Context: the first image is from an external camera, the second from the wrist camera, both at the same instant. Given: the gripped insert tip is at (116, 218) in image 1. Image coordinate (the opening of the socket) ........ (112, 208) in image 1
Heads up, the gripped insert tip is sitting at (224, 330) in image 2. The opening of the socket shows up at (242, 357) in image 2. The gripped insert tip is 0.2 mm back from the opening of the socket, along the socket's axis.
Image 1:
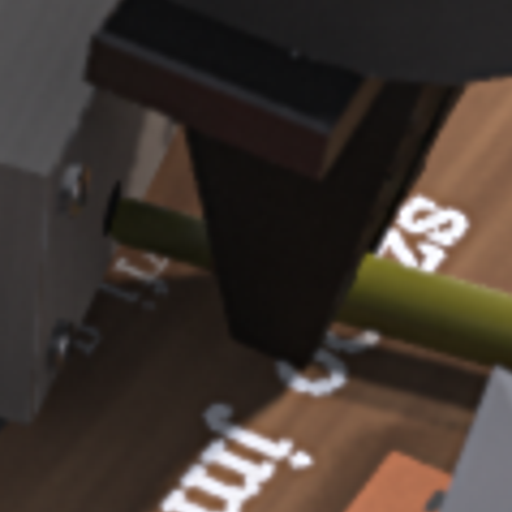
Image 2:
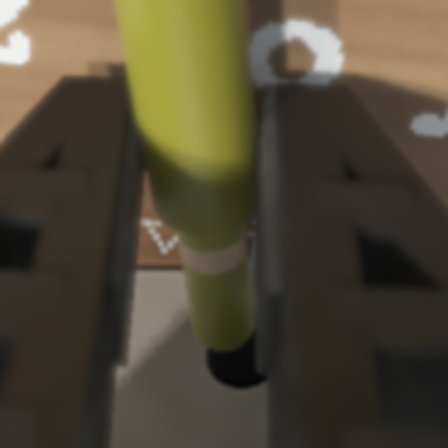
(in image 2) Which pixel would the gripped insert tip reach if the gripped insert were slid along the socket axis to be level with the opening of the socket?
(224, 331)

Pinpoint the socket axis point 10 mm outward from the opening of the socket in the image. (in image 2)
(234, 279)

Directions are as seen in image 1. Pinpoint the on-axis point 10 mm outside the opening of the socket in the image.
(213, 236)

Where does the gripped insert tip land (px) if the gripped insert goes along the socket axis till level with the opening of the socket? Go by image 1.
(114, 217)

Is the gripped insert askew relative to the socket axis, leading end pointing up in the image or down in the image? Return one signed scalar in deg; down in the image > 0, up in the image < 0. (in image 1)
-0.9

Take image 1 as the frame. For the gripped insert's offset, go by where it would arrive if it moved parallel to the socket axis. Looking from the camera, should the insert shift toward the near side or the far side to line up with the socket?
Near side

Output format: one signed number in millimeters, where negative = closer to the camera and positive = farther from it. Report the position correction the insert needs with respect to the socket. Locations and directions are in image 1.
-3

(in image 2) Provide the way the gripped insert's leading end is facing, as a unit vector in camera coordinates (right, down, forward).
[0.13, 0.67, 0.73]

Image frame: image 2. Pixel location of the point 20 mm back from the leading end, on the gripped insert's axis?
(200, 147)

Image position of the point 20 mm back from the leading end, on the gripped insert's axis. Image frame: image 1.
(319, 278)

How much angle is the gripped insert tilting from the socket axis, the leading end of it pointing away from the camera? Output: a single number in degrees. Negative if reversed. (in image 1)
-1.6

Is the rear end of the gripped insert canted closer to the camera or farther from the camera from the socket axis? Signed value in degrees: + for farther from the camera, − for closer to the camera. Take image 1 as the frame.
1.6
